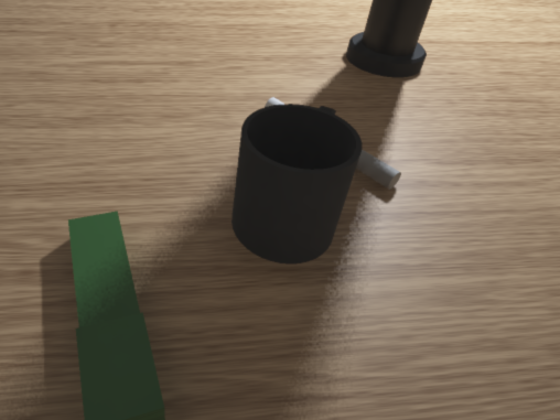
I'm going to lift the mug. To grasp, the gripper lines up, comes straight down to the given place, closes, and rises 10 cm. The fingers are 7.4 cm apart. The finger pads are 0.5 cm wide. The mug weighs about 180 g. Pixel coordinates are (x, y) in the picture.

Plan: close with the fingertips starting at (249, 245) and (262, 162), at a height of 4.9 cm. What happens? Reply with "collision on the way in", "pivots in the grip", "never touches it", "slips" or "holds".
holds
